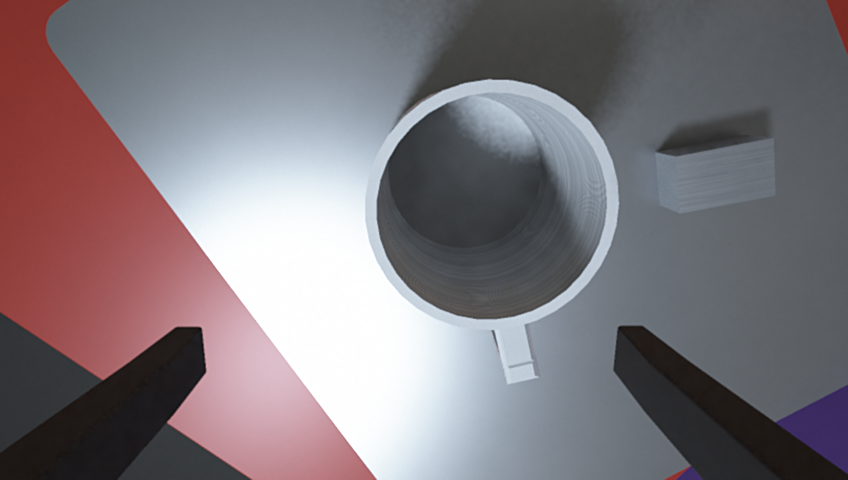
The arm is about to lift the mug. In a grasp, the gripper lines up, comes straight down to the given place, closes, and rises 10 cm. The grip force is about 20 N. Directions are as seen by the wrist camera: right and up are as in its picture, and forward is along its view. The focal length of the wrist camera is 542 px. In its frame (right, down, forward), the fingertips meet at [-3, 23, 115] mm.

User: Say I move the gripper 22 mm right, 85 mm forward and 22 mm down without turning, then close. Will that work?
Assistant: Yes.

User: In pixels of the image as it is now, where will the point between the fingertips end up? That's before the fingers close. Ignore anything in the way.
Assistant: [476, 363]

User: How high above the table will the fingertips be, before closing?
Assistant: 67 mm

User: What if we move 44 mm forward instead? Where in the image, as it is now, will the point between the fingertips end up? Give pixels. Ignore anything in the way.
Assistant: [415, 319]

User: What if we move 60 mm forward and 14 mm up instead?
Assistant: [415, 270]

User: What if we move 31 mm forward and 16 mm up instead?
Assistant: [414, 266]

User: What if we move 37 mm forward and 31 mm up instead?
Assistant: [414, 213]

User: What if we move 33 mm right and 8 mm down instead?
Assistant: [569, 386]

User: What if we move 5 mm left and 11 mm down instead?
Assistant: [388, 402]

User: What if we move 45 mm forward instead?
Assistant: [413, 319]
